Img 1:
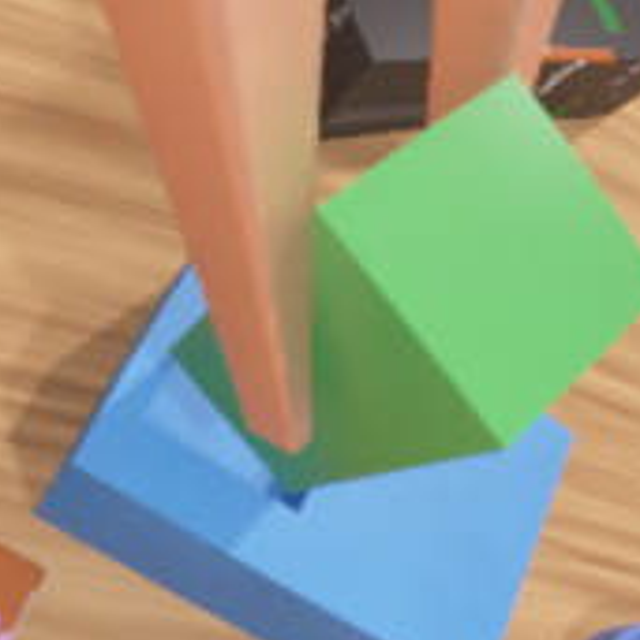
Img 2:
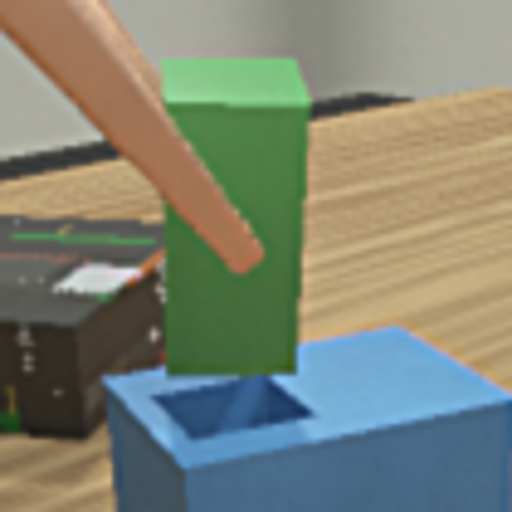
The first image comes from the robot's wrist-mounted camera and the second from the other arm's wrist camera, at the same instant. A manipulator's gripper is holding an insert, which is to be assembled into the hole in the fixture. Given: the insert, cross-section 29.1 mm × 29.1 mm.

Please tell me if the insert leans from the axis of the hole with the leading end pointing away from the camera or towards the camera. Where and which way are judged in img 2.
Away
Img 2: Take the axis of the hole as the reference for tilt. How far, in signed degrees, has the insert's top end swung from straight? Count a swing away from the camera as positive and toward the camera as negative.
-10°
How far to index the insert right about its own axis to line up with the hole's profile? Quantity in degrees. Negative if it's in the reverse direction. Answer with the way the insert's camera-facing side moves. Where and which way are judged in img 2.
+18
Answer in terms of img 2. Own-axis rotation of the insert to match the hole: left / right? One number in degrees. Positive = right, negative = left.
+18
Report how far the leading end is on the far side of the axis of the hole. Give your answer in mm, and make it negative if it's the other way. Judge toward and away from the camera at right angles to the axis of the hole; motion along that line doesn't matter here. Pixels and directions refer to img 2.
-0.7
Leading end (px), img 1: [294, 364]
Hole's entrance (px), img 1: [260, 392]
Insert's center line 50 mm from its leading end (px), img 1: [447, 281]
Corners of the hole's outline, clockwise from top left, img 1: [226, 277], [367, 371], [298, 513], [141, 418]
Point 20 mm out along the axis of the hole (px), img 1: [310, 352]
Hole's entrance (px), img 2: [231, 406]
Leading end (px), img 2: [228, 345]
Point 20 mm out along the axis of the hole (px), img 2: [227, 326]
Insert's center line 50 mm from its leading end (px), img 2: [232, 141]
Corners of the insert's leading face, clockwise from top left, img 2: [163, 316], [284, 315], [297, 375], [167, 378]
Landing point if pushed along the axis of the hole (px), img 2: [231, 407]
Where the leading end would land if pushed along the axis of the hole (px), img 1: [257, 394]
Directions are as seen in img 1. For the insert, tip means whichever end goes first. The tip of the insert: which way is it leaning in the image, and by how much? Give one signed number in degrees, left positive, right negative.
-4°
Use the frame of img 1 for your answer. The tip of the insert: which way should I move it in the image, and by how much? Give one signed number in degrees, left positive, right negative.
4°
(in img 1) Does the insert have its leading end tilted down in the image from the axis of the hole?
No
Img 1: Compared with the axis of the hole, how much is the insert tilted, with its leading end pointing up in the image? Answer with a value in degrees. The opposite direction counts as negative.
+9
